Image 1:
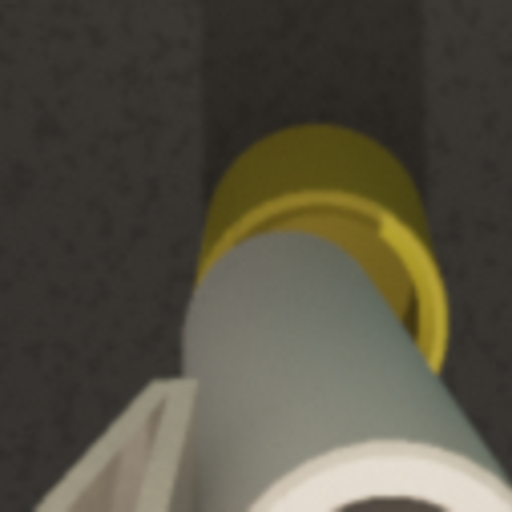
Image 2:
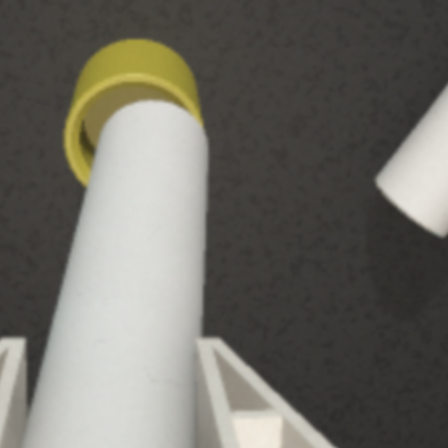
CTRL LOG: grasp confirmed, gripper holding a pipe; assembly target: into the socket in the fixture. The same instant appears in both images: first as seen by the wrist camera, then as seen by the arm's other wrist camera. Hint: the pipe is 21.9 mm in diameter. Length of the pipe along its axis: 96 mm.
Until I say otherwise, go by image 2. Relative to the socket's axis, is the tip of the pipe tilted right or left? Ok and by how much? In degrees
Right, 4°
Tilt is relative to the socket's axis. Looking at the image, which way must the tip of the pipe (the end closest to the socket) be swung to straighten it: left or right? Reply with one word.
left
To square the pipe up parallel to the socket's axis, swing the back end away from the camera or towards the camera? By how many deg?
Towards, 9°
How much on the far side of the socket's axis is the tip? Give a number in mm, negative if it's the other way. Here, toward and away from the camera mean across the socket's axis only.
0.1
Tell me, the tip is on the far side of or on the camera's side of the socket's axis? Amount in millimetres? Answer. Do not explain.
Far side, 0.1 mm
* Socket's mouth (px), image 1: (319, 324)
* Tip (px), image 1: (284, 338)
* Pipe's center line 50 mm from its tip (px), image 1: (322, 453)
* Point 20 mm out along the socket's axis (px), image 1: (322, 393)
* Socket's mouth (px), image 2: (134, 141)
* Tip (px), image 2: (153, 150)
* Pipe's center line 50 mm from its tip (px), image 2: (131, 299)
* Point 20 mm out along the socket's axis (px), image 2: (132, 176)
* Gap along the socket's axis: 4.7 mm
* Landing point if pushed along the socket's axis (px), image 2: (153, 142)
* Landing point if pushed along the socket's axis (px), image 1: (285, 323)
